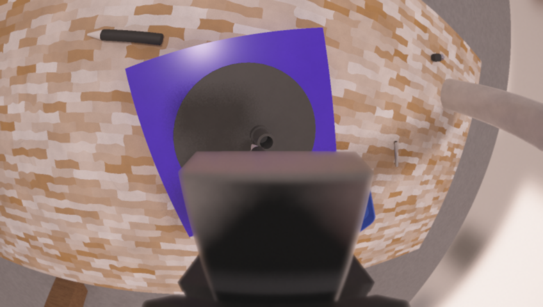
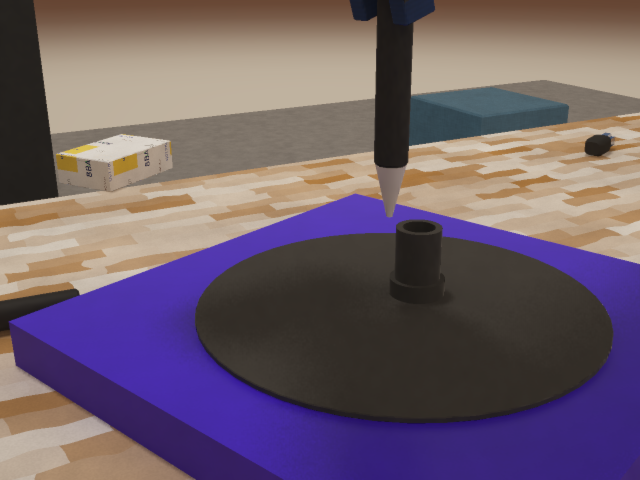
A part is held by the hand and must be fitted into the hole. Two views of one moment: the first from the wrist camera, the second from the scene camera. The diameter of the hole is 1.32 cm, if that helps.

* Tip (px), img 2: [389, 216]
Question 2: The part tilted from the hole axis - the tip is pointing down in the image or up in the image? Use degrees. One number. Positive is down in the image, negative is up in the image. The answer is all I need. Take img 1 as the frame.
0.0
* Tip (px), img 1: [252, 145]
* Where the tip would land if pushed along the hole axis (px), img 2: [388, 234]
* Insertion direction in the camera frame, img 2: [0.00, 0.93, 0.36]
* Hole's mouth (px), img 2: [419, 226]
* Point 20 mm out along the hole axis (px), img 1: [272, 149]
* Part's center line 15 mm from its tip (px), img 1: [256, 150]
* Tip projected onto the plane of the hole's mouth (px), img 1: [250, 143]
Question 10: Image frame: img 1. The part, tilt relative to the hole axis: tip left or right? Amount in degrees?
0.0°
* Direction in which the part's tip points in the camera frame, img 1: [-0.30, -0.36, 0.88]
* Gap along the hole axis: 7.6 mm
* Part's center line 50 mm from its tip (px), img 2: [393, 85]
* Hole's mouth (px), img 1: [266, 142]
